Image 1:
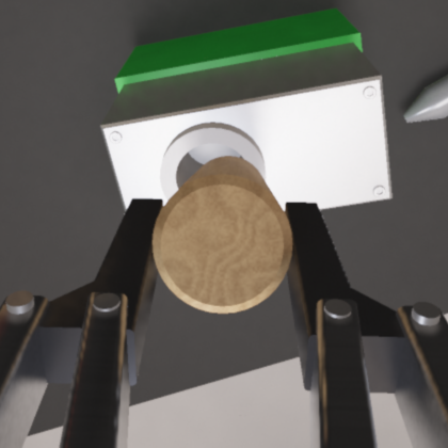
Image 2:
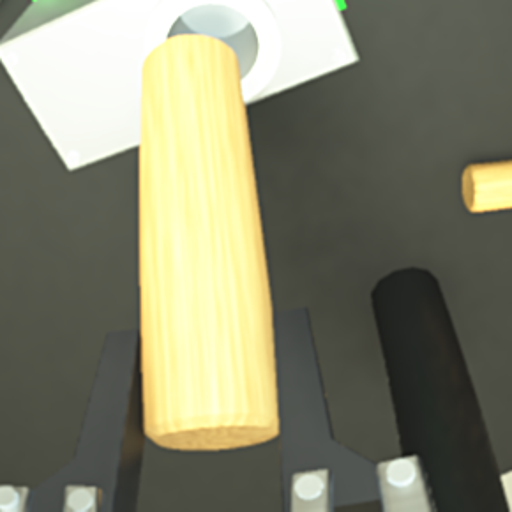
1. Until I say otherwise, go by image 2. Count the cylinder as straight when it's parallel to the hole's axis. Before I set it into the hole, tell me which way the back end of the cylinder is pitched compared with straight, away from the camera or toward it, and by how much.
Away from the camera by 20°
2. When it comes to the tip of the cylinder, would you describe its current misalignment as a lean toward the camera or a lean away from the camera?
Toward
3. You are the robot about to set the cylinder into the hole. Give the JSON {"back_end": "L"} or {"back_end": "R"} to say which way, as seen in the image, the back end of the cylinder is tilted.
{"back_end": "R"}
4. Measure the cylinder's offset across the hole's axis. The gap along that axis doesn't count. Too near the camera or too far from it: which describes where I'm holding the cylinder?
Too far from it.
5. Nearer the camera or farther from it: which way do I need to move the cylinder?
Nearer the camera.
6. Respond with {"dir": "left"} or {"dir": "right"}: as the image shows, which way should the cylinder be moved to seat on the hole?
{"dir": "right"}
